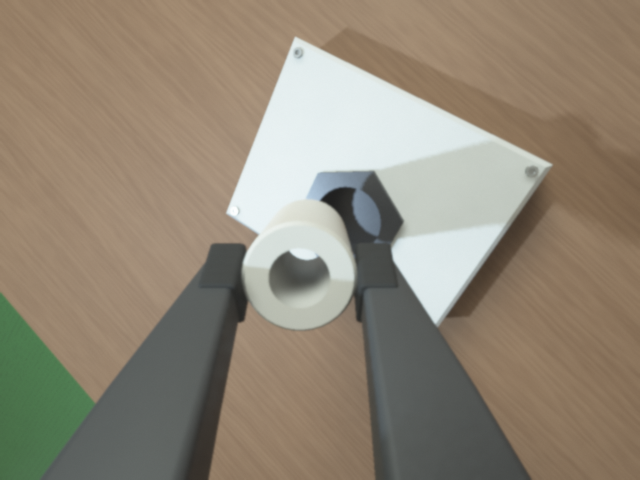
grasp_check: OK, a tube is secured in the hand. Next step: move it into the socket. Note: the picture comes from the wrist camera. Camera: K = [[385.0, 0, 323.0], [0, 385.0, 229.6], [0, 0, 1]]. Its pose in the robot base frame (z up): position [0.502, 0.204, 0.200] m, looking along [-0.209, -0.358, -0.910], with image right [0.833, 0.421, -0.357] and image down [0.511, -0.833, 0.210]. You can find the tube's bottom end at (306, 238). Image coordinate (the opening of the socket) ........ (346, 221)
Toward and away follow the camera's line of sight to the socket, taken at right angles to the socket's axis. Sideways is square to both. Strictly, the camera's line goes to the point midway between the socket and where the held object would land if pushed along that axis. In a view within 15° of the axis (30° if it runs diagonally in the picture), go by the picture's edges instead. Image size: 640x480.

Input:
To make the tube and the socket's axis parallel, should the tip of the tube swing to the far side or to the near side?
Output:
Near side
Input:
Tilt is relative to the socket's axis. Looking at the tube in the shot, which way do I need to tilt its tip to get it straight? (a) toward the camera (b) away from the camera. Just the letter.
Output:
a
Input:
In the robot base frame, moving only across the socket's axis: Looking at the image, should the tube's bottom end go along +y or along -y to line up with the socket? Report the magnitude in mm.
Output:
+y, 2.8 mm
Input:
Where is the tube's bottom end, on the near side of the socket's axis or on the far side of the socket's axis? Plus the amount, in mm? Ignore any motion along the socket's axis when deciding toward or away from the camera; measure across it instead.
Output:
Far side, 4.5 mm
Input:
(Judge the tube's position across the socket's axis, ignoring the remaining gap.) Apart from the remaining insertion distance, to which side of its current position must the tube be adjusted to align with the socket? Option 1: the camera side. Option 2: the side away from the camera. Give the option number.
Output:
1
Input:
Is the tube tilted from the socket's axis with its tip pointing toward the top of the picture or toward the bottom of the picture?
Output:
Up
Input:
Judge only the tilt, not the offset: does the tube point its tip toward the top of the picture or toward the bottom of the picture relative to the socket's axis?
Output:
Up
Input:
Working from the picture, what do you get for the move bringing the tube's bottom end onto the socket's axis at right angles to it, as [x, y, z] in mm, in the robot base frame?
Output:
[4.2, 2.8, 0.0]
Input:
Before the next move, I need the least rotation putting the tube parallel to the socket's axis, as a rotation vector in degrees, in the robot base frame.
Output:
[11, -18, 0]
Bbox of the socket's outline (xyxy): [314, 186, 380, 254]
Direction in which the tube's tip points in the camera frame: [0.00, -0.20, 0.98]
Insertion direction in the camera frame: [0.36, -0.21, 0.91]
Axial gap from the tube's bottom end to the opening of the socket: 34.5 mm
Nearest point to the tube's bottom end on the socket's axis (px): (318, 238)
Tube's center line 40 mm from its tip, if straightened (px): (252, 270)
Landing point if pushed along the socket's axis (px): (336, 221)
